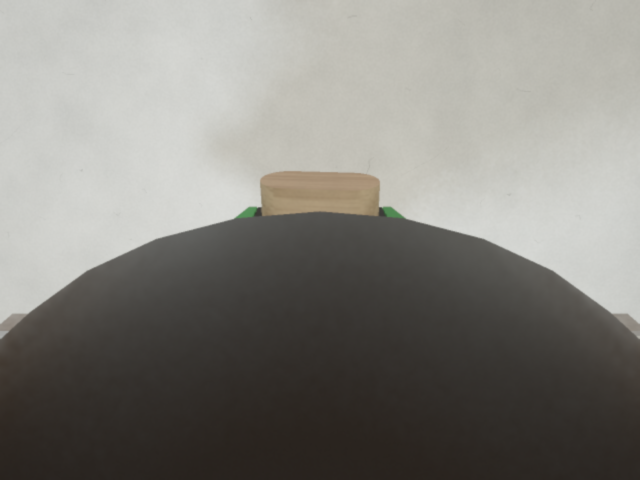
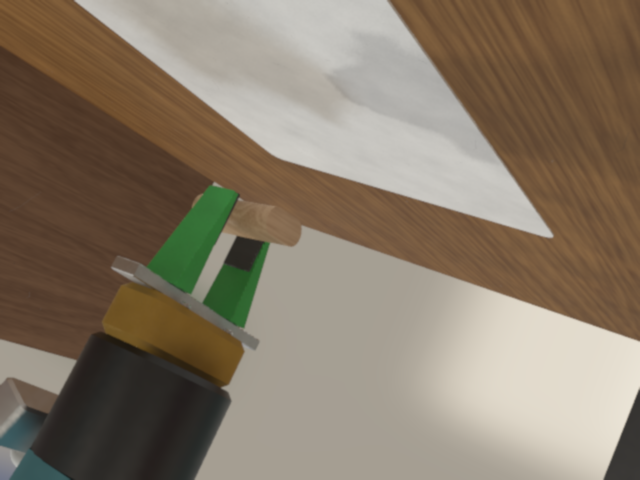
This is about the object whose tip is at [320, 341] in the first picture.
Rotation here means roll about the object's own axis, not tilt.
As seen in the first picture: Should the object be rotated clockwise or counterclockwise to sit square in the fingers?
Counterclockwise
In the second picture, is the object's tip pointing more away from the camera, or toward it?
Toward
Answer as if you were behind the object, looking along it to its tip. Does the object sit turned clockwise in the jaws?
Yes
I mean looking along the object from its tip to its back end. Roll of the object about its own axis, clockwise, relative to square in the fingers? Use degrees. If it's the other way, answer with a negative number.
-6
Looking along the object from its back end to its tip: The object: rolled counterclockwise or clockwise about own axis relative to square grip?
Clockwise
